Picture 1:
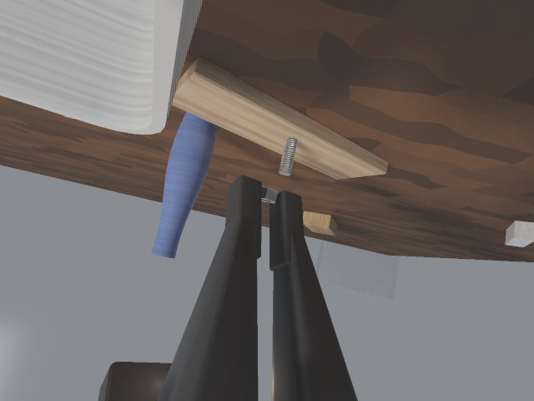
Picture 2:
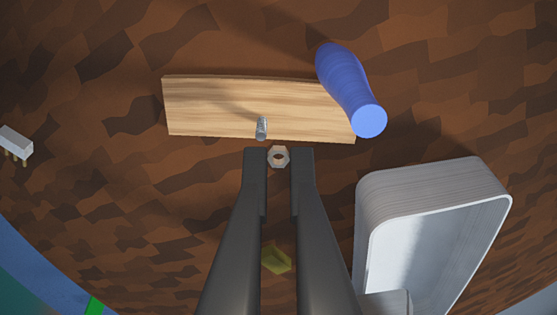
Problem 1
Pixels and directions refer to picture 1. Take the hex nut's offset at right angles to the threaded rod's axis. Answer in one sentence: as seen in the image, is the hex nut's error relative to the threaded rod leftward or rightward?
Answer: Its error is leftward.

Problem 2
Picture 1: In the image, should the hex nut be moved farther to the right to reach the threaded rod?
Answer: Yes

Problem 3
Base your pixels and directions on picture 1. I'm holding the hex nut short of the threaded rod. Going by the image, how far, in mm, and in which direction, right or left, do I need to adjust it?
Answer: 6.3 mm, right

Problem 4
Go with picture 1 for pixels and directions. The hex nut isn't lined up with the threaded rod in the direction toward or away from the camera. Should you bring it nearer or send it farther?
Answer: Farther

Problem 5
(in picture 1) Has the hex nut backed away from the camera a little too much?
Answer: No
